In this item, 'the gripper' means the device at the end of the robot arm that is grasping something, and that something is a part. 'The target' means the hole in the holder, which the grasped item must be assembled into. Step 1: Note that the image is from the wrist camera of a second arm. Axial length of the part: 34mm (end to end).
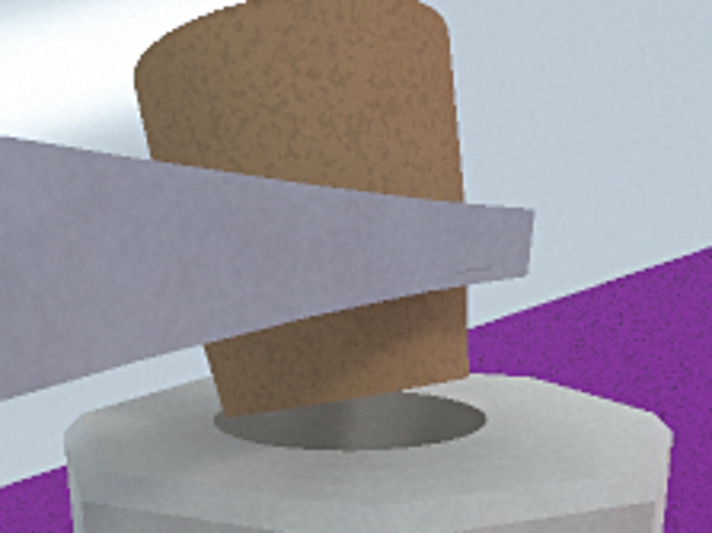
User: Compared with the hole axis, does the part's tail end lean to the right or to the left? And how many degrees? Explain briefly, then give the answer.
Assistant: Leading end at x=347, y=396
30 mm back along its center line: x=299, y=108
If it were straight, that would be at x=345, y=91
The difference has a component of 47.3 px to the left
At about 10.03 px/mm, that's 47.3 / 10.03 = 4.7 mm
Its tail end leans asin(4.7 / 30) = 9° that way, so its leading end points to the right
=> Left, 9°

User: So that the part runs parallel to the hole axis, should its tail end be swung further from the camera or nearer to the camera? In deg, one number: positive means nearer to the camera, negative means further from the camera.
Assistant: 10

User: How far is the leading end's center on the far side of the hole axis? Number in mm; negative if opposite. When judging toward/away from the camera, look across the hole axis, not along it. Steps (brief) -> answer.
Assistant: Leading end at x=347, y=396, hole at x=350, y=415
Gap along the axis ≈ 3.2 mm
Pushed straight in, it lands at x=347, y=426
Its miss has a component of 10.8 px nearer to the camera
Scale that way ≈ 2.06 px/mm
Offset = 10.8 / 2.06 = 5.2 mm
=> -5.2

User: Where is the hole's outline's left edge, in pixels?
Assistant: x=215, y=416

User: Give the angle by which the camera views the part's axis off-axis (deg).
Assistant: 89°

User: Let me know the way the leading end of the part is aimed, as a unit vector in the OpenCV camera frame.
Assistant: [0.16, 0.98, 0.10]

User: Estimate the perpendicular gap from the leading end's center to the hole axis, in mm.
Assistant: 5.3 mm
